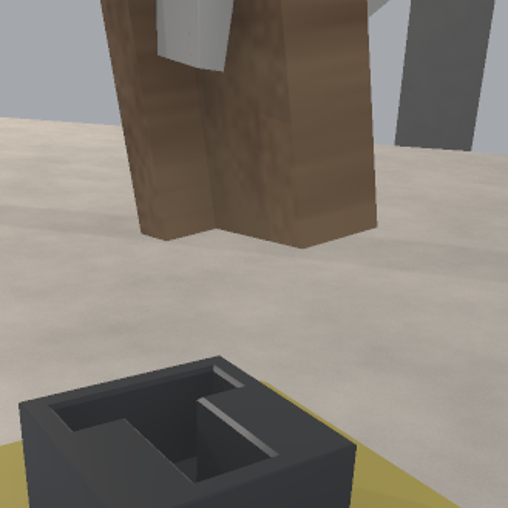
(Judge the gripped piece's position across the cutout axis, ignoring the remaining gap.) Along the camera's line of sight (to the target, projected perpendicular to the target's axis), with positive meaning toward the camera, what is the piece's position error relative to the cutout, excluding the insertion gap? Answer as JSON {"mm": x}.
{"mm": -10}

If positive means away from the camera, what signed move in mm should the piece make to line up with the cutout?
-10 mm

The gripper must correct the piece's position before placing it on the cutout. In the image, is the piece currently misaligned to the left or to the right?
To the right

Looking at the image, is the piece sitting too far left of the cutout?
No

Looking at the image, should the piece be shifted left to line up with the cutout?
Yes

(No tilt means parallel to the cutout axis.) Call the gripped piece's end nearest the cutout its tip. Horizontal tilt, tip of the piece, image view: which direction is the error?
Right

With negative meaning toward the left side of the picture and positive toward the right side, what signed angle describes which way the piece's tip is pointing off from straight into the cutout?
+8.7°

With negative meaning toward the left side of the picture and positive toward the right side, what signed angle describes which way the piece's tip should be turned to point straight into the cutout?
-8.7°
